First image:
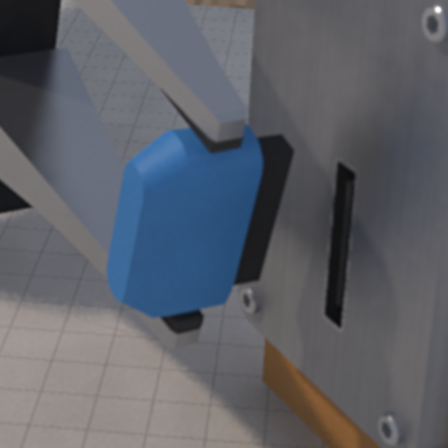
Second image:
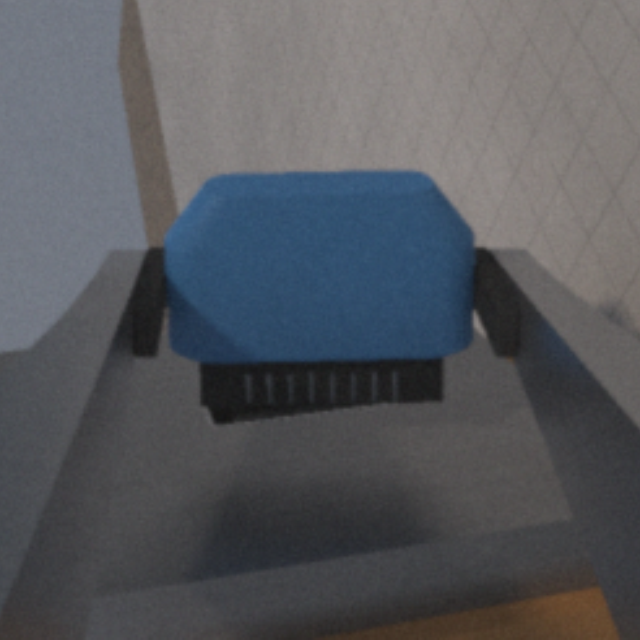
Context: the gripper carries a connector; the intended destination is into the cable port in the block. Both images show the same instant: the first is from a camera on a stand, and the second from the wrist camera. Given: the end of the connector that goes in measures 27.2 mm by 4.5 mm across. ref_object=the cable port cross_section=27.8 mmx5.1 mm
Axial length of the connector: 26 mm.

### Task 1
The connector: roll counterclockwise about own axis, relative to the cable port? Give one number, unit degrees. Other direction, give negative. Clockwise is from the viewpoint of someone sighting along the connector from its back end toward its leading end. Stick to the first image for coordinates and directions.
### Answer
-14

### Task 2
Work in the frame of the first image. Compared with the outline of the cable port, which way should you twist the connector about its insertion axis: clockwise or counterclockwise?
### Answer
Twist it counterclockwise.

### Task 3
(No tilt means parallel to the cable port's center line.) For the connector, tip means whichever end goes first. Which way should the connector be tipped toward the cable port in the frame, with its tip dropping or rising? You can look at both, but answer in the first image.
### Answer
rising

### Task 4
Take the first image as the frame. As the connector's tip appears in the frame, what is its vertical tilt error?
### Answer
Tip tilted down

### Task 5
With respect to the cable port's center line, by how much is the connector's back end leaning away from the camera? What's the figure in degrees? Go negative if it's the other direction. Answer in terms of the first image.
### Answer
1

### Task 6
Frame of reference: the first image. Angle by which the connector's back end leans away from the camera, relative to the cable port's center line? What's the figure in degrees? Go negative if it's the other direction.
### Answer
1

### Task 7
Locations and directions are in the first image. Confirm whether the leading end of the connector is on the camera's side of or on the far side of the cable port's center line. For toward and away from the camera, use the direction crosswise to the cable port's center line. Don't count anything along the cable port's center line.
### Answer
far side

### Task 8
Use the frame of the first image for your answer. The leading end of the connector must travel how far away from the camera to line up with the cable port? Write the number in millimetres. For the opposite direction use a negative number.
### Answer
-7

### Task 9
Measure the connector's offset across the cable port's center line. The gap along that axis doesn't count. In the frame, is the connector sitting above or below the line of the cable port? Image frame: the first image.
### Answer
Above

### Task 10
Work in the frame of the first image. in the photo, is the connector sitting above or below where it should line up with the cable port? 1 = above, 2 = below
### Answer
1
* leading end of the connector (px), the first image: (271, 209)
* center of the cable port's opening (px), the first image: (339, 246)
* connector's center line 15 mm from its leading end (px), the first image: (186, 223)
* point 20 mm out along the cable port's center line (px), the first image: (229, 273)
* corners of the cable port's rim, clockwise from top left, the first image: (337, 159), (356, 172), (341, 330), (324, 315)
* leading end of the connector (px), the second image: (320, 395)
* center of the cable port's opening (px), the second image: (319, 401)
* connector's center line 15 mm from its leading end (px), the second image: (319, 272)
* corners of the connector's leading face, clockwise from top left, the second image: (202, 387), (436, 382), (443, 403), (200, 408)
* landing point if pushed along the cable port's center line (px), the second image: (320, 448)
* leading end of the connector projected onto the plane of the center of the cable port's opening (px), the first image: (305, 201)
